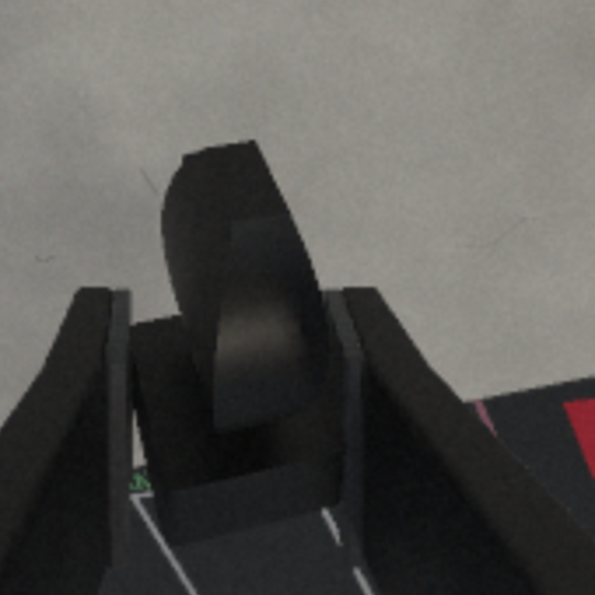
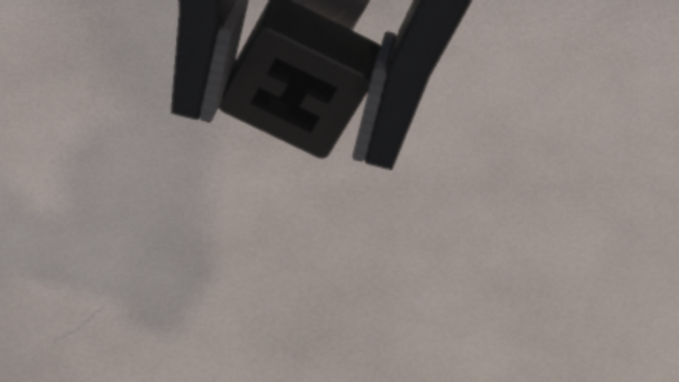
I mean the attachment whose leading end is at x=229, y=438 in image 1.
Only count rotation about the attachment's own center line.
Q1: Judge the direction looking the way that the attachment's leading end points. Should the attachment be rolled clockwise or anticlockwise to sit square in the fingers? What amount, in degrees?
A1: 14° clockwise
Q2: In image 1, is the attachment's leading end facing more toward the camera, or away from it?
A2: Away
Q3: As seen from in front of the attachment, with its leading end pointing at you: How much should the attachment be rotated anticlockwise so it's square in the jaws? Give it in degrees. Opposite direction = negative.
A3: +14
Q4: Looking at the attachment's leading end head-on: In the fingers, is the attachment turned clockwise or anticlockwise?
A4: Clockwise
